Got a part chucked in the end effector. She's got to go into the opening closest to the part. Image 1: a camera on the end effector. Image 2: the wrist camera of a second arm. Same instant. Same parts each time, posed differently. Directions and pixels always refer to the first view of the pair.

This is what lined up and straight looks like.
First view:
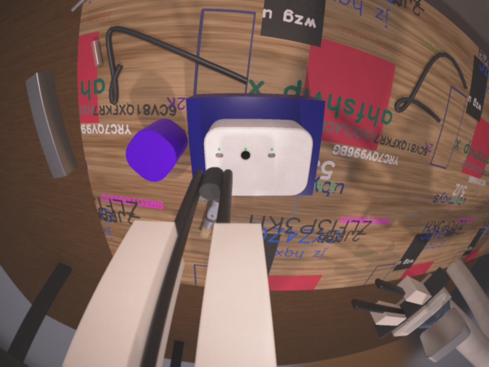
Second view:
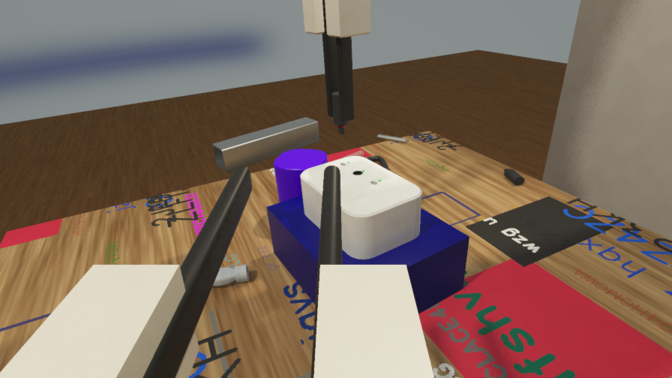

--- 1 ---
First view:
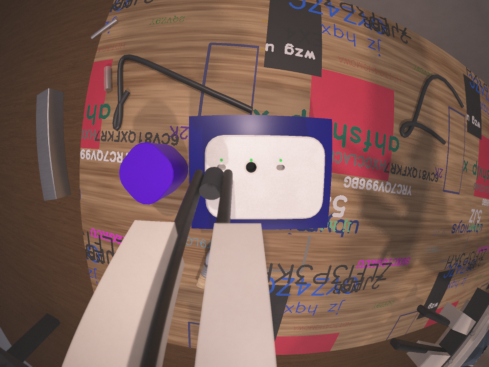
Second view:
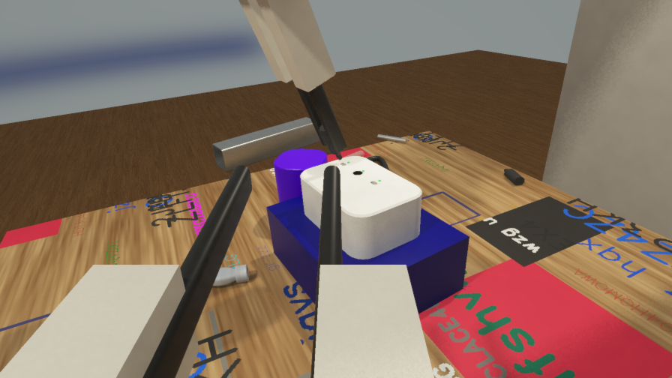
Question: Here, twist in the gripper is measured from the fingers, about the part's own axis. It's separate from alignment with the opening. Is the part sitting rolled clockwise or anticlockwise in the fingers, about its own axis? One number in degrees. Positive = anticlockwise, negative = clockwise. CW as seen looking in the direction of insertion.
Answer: -8

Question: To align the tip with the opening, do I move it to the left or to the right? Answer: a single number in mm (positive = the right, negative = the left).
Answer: 3

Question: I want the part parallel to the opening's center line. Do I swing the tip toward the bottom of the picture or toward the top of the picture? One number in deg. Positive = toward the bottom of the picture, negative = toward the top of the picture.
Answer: 20

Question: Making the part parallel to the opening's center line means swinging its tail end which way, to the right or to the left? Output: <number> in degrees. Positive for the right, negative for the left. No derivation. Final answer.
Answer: -1
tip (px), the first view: (216, 168)
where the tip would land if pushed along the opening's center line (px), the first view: (216, 168)

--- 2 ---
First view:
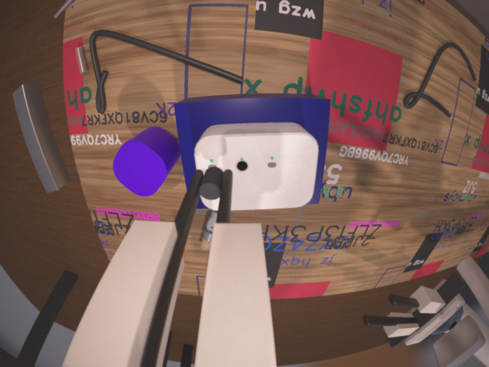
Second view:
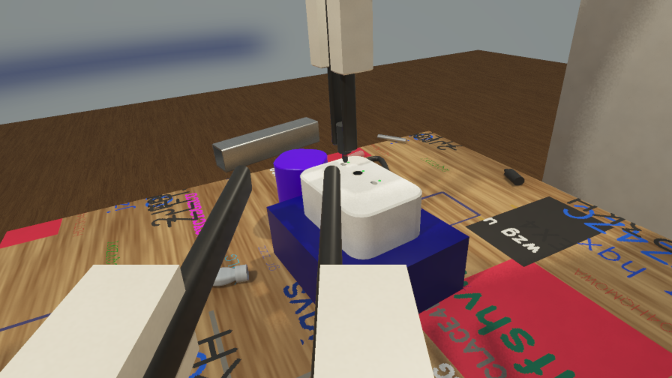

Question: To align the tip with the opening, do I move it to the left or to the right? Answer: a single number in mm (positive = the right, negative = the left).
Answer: -2

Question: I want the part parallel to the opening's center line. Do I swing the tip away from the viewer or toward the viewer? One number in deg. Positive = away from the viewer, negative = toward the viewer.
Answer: 0

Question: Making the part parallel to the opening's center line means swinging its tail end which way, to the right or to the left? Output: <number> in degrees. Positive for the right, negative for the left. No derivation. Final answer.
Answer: 0
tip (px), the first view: (216, 168)
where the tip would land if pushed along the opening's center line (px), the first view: (216, 166)

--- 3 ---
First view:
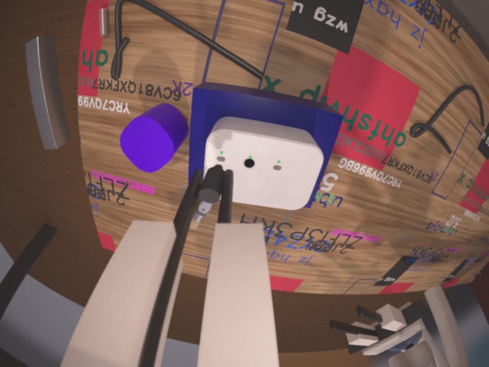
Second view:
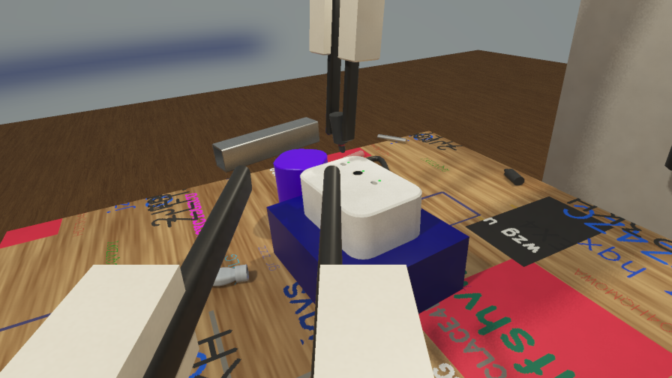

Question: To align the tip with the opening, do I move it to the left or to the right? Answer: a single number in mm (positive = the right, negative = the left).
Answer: 0

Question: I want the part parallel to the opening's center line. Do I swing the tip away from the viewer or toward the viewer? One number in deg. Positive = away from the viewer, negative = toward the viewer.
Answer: 5

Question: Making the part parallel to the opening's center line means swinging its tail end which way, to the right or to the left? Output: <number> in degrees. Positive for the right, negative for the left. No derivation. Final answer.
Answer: 1
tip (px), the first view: (218, 166)
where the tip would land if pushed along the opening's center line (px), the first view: (221, 159)

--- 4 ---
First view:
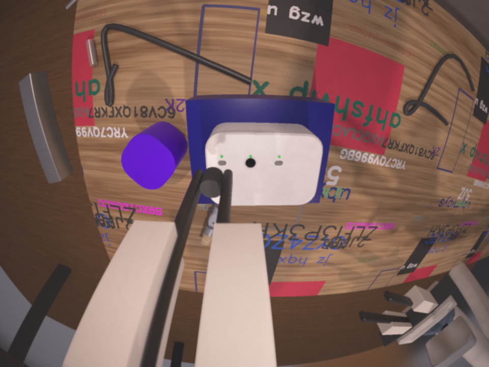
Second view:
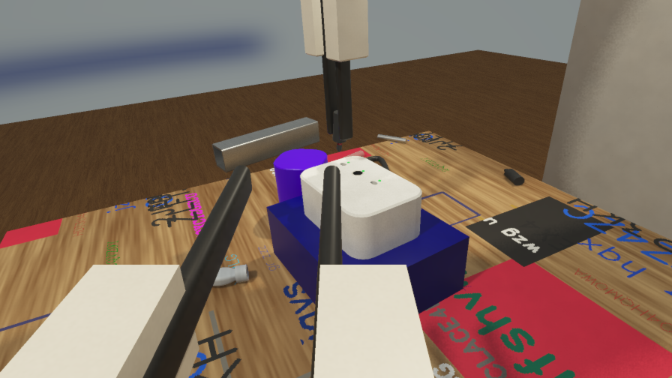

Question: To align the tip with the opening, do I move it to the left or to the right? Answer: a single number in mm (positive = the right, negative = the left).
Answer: 3

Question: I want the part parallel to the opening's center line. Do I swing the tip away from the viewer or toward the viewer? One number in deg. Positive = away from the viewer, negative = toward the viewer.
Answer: -5

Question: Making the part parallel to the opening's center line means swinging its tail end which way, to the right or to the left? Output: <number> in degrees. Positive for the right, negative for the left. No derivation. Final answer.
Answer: -1
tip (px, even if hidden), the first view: (215, 170)
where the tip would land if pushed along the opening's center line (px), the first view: (216, 164)
